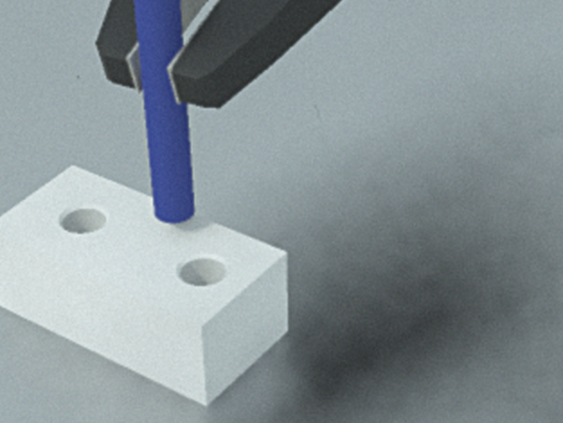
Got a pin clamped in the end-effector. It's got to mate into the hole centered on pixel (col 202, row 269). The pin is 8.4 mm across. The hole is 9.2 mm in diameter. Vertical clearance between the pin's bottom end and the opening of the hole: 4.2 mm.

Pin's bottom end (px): [174, 211]
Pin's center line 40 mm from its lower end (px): [159, 32]
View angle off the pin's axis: 55 deg
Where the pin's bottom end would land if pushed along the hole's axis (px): [175, 228]
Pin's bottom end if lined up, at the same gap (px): [201, 252]
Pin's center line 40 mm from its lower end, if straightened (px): [159, 32]
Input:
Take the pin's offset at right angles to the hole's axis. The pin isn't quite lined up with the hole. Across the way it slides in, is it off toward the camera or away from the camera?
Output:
away
